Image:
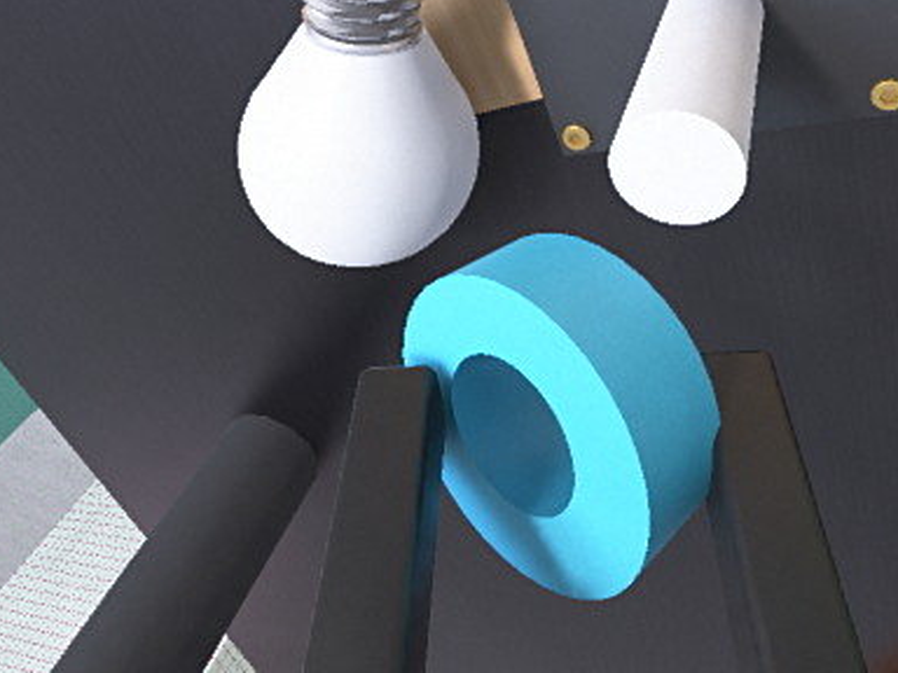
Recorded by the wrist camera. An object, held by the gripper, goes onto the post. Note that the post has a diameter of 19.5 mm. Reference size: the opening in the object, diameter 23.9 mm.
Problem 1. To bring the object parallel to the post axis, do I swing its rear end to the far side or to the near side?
far side
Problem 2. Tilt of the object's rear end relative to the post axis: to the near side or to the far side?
near side
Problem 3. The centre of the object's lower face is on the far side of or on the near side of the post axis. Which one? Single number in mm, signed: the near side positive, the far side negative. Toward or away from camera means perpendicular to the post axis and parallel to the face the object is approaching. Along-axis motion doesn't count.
-32.5
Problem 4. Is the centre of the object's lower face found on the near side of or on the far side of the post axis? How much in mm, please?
32.5 mm to the far side
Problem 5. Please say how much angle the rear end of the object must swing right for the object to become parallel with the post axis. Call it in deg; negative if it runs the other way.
27.2
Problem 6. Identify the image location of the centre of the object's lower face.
(586, 376)
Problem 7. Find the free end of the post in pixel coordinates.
(675, 169)
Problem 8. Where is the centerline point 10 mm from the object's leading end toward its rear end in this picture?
(542, 409)
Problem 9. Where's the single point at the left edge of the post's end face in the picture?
(610, 151)
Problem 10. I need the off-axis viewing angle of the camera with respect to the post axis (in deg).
35.0
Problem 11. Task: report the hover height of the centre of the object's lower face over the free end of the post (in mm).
13.5
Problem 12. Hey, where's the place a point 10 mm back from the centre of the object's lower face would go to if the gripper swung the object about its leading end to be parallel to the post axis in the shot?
(569, 431)
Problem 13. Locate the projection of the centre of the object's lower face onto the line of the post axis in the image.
(661, 227)
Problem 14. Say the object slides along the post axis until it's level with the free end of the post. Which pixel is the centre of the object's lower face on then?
(605, 313)
